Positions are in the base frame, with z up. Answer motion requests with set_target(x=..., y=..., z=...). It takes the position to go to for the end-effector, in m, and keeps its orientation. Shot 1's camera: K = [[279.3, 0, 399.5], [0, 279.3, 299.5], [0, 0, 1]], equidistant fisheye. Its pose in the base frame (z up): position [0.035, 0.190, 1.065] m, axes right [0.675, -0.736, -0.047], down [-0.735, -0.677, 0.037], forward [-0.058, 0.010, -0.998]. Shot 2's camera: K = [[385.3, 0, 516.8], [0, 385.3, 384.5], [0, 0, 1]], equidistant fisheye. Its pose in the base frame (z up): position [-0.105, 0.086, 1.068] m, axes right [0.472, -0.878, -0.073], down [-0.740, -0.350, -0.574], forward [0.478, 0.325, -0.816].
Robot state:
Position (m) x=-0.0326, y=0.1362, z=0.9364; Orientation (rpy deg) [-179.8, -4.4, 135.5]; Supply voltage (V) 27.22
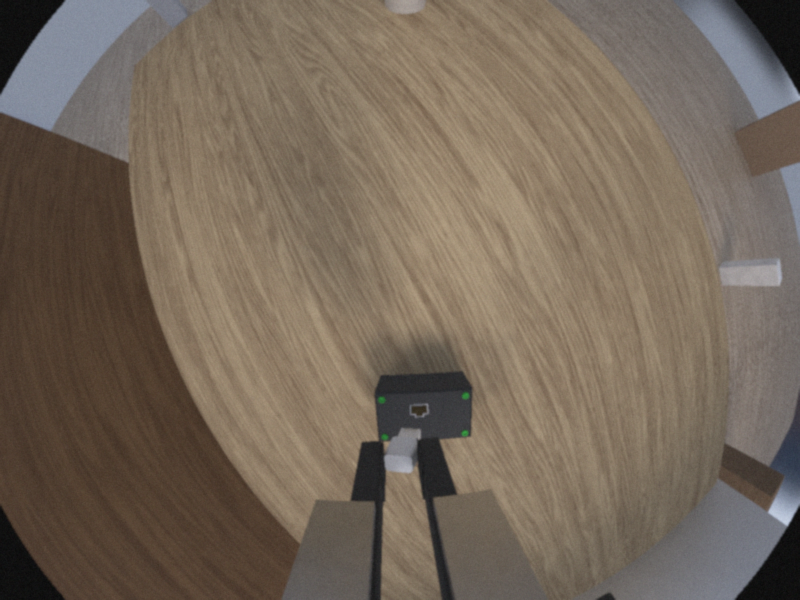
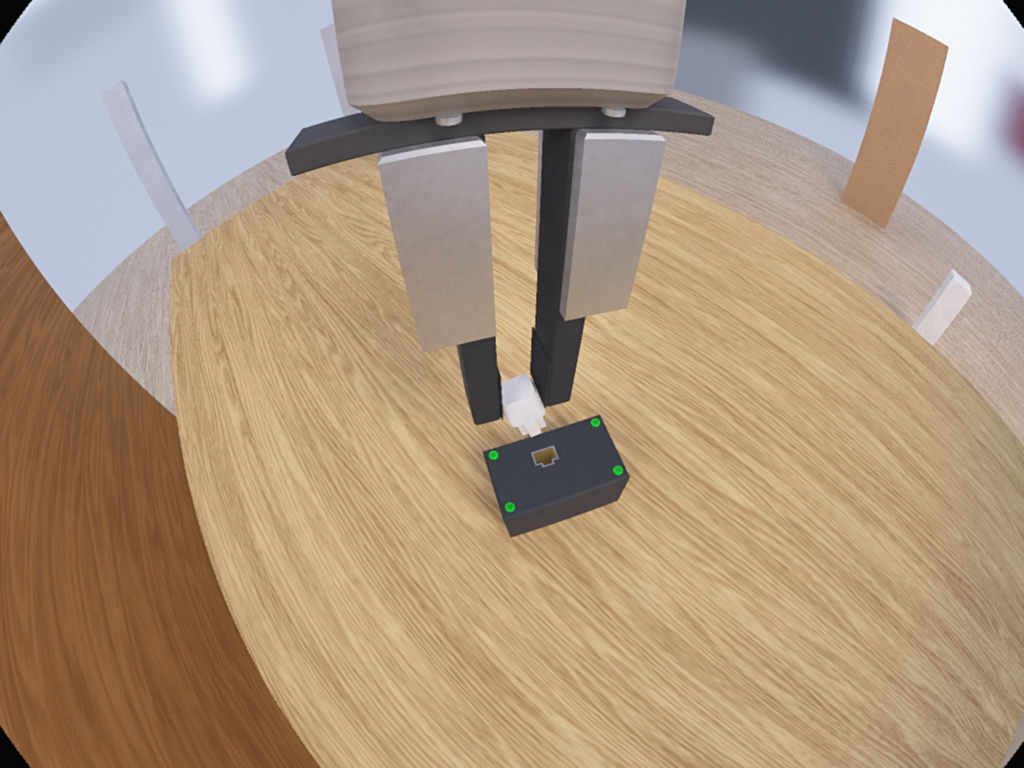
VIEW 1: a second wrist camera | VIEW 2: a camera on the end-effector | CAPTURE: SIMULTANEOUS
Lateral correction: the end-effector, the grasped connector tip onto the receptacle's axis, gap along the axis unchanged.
set_target(x=-0.0292, y=0.1319, z=0.9364)

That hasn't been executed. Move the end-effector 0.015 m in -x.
set_target(x=-0.0476, y=0.1362, z=0.9364)
